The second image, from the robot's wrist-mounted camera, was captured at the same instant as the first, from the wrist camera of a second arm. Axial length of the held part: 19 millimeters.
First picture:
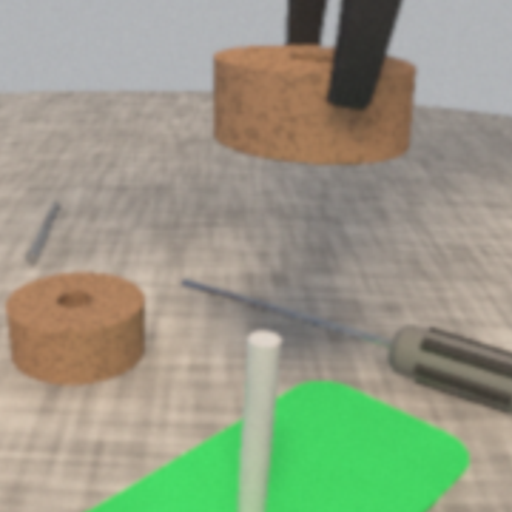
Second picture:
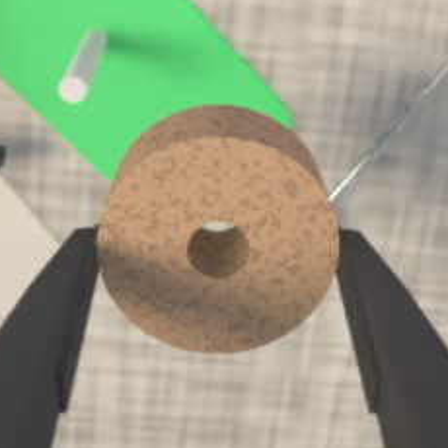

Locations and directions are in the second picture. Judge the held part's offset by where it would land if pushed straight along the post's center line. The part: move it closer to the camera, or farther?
Closer
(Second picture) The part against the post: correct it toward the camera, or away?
toward the camera
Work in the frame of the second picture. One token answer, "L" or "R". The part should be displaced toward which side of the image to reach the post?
L
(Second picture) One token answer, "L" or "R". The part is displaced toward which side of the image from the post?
R
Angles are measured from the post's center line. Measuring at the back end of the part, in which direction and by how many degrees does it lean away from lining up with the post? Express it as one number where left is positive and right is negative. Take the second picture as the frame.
+2°
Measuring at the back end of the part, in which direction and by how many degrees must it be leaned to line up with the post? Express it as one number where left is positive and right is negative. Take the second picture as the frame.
-2°
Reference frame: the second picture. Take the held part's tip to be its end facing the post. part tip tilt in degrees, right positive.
2
